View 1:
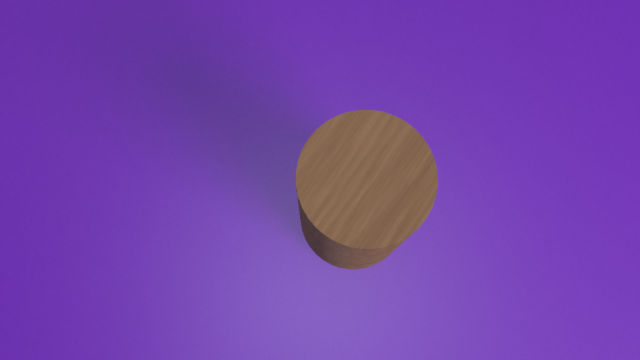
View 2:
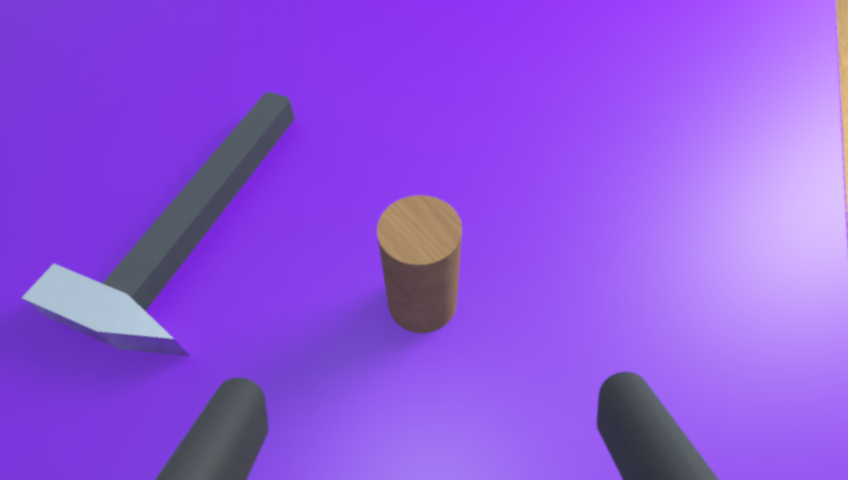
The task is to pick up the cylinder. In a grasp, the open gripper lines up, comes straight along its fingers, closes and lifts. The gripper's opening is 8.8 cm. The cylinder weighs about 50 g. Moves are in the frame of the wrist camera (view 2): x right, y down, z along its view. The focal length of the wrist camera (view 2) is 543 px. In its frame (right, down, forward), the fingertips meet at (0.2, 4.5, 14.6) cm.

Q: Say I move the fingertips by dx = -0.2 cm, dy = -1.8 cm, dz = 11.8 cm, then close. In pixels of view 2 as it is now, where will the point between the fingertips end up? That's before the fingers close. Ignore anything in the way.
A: (424, 296)

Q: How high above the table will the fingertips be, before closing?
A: 3.8 cm

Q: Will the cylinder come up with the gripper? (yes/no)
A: no

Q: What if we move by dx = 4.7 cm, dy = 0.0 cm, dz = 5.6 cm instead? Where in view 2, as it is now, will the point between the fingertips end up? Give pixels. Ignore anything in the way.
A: (554, 361)

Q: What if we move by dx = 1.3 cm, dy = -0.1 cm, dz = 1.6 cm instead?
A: (474, 387)

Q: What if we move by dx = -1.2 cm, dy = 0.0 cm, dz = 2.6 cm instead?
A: (394, 382)

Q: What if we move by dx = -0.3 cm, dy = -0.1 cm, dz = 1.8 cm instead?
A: (422, 384)
